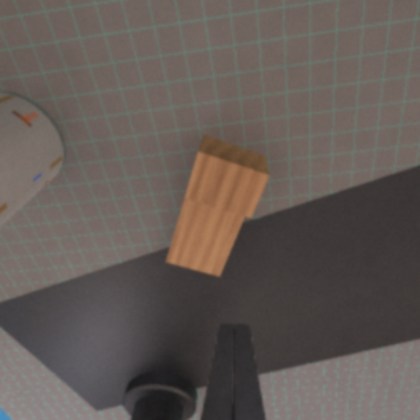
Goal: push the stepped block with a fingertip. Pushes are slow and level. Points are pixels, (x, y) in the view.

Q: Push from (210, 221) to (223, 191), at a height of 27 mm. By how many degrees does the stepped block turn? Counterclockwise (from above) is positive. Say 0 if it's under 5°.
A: 0
